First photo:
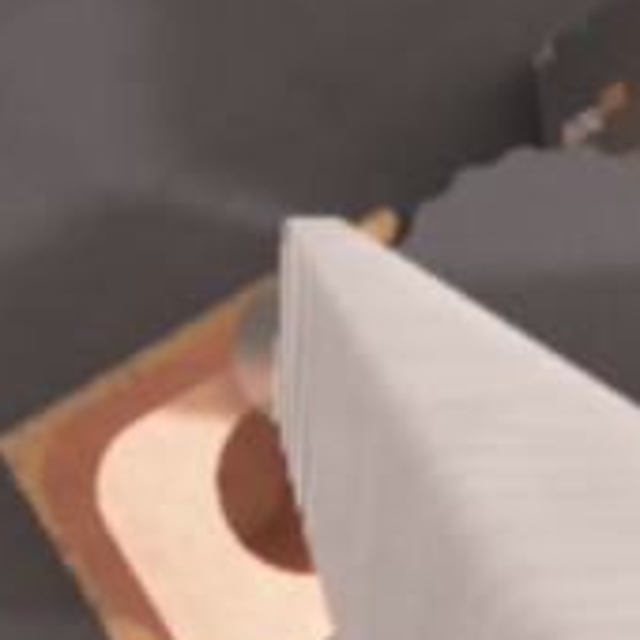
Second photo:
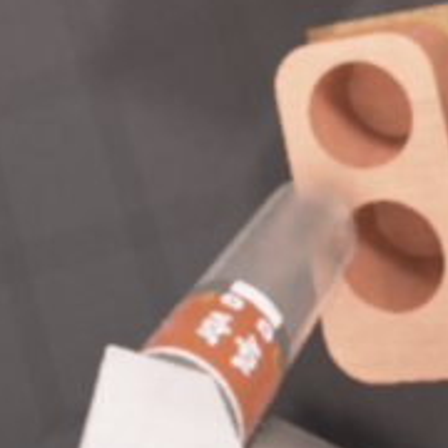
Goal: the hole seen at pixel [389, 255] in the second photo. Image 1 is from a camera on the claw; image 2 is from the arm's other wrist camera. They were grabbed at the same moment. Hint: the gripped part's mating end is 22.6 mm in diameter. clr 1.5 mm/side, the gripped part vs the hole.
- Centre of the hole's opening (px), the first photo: [303, 484]
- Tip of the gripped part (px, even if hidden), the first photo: [312, 352]
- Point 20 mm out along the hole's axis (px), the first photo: [354, 493]
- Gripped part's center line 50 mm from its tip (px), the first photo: [394, 346]
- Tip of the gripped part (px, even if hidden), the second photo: [310, 226]
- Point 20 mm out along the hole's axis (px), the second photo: [374, 281]
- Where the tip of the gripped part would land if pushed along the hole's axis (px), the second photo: [316, 220]
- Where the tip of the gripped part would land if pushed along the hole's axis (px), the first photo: [299, 353]

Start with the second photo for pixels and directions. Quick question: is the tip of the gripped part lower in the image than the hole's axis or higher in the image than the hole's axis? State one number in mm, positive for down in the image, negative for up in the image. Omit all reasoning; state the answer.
-6

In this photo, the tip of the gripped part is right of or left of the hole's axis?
Left

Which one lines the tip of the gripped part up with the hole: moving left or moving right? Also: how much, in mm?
Right, 17 mm

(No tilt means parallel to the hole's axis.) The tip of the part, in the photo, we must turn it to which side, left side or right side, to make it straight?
left

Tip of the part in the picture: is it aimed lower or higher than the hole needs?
higher

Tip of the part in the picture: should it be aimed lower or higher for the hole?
lower
